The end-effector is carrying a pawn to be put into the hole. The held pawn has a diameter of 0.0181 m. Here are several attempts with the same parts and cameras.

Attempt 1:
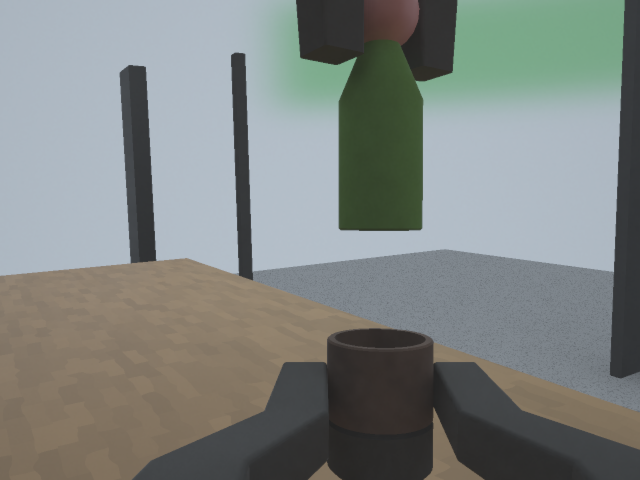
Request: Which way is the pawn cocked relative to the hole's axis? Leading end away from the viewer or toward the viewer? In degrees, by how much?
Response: 0 deg
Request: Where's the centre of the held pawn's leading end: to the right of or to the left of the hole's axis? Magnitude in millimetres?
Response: 0.0 mm
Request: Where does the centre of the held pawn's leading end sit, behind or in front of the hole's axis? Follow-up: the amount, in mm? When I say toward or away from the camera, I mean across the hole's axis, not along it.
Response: 0.0 mm
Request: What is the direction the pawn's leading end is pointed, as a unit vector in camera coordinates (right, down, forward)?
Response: [0.00, 1.00, 0.03]
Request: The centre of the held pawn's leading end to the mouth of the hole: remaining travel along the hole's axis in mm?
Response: 23.4 mm

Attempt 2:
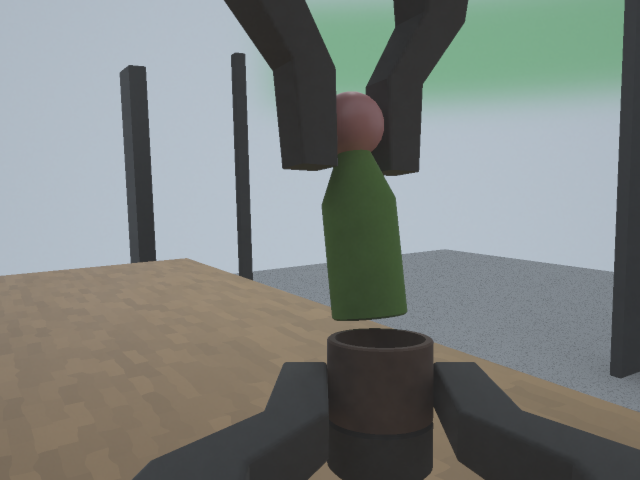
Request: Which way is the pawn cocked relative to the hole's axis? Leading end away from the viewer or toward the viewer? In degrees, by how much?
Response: toward, 4 deg
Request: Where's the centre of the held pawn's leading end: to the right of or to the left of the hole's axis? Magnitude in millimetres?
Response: left, 2.3 mm
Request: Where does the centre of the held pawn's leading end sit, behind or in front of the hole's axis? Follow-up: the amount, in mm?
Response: behind, 11.7 mm
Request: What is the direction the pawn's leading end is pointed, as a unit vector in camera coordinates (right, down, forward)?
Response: [0.09, 0.99, -0.06]
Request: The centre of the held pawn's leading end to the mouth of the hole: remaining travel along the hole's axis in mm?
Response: 2.6 mm

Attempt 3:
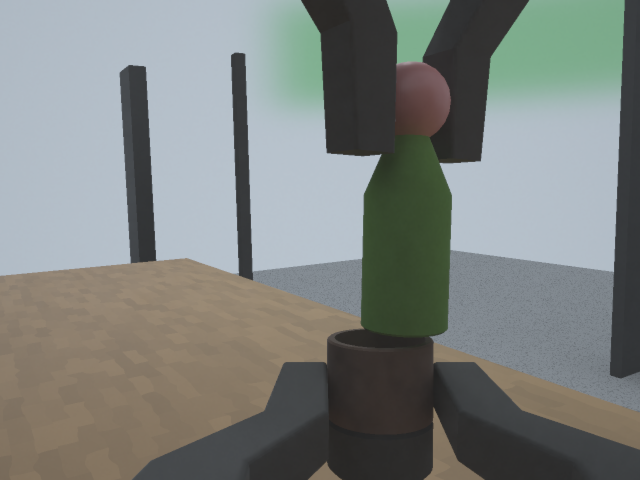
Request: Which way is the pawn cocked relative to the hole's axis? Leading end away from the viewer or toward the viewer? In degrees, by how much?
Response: away, 2 deg
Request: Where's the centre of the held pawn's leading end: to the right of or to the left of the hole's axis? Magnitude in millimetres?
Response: right, 5.1 mm
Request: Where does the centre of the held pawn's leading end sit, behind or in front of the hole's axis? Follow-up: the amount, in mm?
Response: in front, 3.7 mm
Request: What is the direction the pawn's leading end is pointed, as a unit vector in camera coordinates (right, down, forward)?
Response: [-0.02, 1.00, 0.06]
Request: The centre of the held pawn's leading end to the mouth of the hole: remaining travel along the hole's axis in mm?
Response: 3.0 mm

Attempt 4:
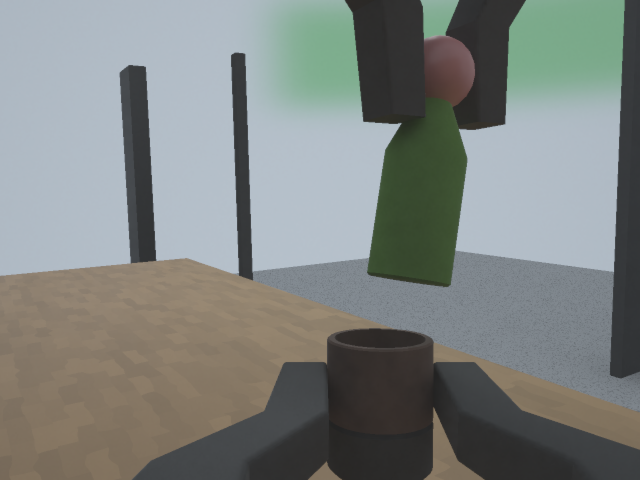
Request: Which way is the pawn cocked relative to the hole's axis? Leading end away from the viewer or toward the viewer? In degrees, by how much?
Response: toward, 7 deg
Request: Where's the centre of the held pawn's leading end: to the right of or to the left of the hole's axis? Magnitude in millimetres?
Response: right, 6.0 mm
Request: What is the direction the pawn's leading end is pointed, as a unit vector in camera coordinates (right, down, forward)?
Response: [-0.15, 0.98, -0.08]
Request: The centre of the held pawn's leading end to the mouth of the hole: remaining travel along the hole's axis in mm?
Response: 12.5 mm

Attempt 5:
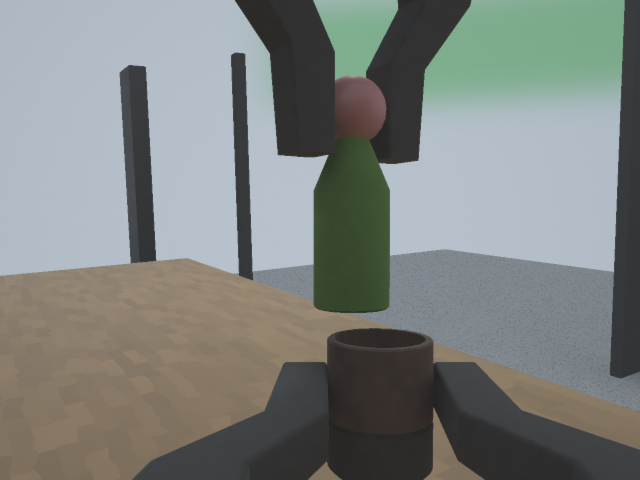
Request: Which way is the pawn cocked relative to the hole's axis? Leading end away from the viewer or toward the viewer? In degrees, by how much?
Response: 0 deg
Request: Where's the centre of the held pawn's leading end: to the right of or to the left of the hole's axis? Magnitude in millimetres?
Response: left, 6.5 mm
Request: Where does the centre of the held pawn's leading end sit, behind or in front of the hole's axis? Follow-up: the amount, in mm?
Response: behind, 10.8 mm
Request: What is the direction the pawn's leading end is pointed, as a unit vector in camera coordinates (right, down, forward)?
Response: [0.00, 1.00, 0.03]
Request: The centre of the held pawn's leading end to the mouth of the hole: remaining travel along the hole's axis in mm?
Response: 4.9 mm

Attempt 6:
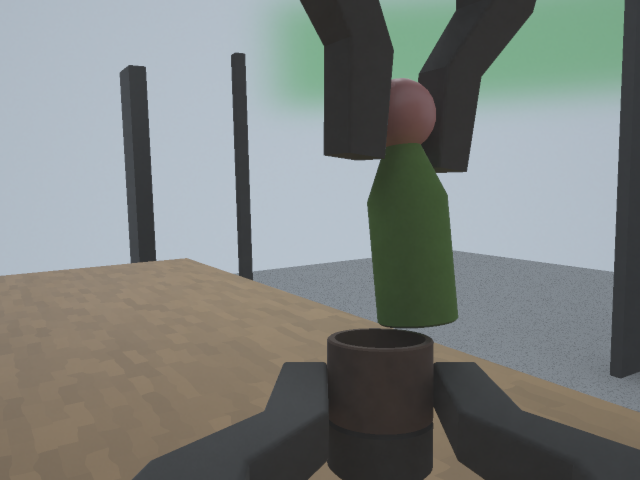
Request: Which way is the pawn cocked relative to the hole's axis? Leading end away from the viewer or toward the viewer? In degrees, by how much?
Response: 0 deg
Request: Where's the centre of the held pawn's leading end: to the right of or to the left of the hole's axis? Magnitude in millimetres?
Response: right, 8.3 mm
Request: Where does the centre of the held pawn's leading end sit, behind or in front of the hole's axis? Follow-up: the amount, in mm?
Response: behind, 5.8 mm
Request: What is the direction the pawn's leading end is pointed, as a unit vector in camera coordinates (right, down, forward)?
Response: [0.09, 1.00, 0.01]
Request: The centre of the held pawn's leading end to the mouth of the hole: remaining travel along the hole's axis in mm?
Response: 2.8 mm
